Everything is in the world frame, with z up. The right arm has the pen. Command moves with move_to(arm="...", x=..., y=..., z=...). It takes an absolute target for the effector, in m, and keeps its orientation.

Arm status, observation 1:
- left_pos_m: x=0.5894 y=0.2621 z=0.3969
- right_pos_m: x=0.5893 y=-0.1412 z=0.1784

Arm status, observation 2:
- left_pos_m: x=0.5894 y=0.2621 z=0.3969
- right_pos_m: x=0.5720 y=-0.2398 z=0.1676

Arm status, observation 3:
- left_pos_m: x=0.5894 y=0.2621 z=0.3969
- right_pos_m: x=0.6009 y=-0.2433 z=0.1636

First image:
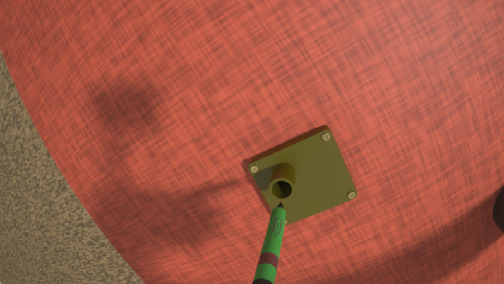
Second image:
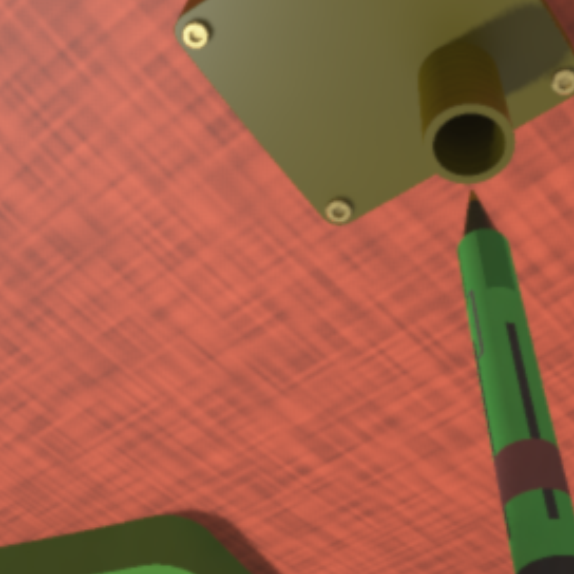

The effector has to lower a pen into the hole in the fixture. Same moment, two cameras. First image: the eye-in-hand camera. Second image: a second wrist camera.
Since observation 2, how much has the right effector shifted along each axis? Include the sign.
x=0.0289 y=-0.0035 z=-0.0040
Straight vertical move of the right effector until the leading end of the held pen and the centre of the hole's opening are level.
move_to(arm="right", x=0.6009, y=-0.2433, z=0.1456)
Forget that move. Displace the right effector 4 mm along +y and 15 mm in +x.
move_to(arm="right", x=0.6159, y=-0.2393, z=0.1636)
